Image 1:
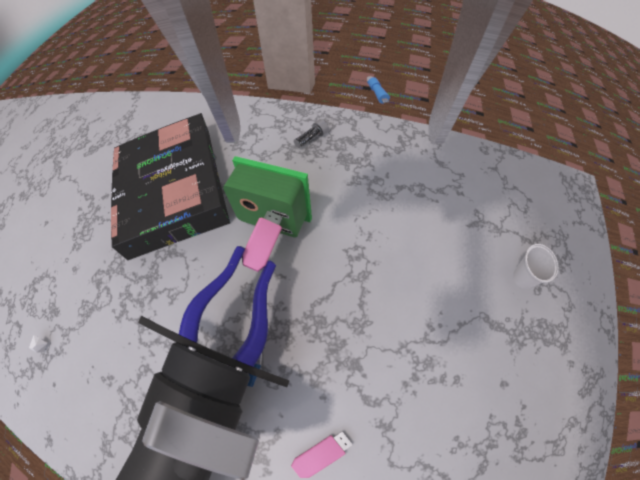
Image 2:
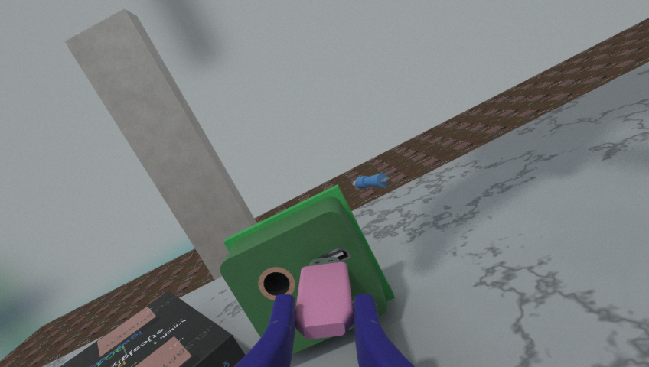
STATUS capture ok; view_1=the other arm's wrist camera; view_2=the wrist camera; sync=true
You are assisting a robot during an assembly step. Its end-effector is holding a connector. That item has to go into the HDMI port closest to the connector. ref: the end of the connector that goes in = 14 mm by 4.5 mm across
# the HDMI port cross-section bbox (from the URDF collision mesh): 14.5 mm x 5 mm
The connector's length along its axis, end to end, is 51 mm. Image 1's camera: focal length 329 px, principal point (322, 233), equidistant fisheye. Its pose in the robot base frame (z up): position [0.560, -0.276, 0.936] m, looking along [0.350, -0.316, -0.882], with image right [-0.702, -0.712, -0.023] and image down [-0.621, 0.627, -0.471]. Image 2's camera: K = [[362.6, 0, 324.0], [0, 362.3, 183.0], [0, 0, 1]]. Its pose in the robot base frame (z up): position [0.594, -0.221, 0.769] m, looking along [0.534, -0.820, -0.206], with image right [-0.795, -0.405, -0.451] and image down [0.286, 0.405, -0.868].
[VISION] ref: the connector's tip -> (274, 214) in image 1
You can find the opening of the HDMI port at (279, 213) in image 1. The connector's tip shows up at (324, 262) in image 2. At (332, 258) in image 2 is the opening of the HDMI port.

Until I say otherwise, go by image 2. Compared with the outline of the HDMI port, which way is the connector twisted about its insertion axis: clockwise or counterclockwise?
It's twisted clockwise.
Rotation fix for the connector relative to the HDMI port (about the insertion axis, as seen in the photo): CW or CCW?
CCW
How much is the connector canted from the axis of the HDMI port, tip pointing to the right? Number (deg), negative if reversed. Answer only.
-1
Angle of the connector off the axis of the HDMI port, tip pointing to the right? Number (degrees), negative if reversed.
-1
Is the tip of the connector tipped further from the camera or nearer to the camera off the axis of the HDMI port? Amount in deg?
0 deg
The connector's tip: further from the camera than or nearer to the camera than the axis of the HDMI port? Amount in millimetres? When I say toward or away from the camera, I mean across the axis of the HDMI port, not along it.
Further, 1 mm
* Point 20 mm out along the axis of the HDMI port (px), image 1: (270, 233)
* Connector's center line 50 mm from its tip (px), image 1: (250, 266)
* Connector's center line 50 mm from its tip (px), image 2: (324, 329)
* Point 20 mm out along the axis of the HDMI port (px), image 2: (332, 279)
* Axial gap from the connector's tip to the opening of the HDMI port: 2 mm
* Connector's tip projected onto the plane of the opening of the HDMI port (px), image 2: (324, 259)
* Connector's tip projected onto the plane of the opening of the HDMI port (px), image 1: (275, 212)
